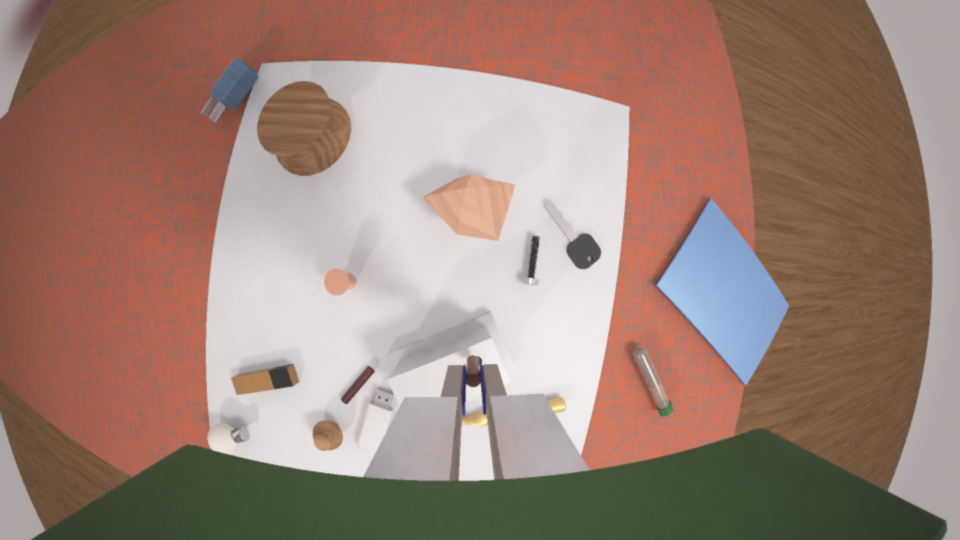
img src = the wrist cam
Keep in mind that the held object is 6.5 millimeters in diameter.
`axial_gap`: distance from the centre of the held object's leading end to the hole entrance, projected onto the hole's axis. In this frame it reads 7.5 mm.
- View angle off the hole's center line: 15°
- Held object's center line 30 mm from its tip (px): [473, 378]
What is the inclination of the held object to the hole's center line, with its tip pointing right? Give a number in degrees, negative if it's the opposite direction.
2
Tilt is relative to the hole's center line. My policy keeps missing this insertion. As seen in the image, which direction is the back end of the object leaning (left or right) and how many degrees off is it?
Left, 2 degrees
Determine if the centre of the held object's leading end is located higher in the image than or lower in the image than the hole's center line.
Higher
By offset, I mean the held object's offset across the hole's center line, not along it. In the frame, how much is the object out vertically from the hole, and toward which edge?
2 mm, toward the top edge
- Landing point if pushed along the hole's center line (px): [472, 357]
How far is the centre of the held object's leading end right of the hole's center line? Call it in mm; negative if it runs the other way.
-2
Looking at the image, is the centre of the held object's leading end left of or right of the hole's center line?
Left
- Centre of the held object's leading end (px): [472, 361]
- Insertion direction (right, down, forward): [-0.06, 0.01, 1.00]
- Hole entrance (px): [476, 361]
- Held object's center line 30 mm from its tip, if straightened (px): [475, 378]
